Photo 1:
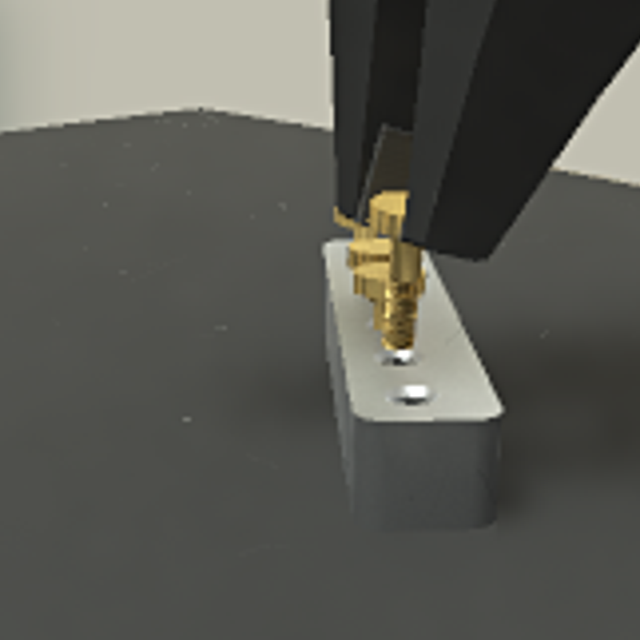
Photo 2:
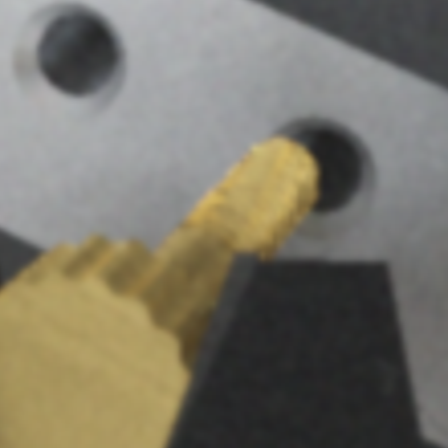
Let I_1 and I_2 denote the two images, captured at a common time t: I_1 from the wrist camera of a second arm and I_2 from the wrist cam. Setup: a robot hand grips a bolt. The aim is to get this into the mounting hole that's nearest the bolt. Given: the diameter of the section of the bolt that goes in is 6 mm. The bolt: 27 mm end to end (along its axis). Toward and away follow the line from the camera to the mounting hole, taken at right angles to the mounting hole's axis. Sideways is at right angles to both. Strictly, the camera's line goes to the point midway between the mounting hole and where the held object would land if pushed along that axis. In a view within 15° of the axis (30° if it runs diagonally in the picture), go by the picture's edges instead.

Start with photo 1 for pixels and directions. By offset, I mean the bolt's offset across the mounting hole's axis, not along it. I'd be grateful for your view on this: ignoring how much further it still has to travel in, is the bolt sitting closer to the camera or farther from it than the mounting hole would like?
closer

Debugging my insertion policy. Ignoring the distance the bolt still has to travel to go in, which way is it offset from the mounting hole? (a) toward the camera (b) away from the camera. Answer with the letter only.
a

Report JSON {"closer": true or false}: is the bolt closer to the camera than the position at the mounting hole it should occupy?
{"closer": true}

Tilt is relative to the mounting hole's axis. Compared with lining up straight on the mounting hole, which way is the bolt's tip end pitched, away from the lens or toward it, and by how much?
Away from the lens, 6°

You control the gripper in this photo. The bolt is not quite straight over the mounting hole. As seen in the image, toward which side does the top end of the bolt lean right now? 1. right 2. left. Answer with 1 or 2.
1

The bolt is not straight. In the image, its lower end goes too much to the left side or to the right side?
left

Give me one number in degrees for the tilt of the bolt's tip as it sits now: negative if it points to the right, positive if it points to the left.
+4°
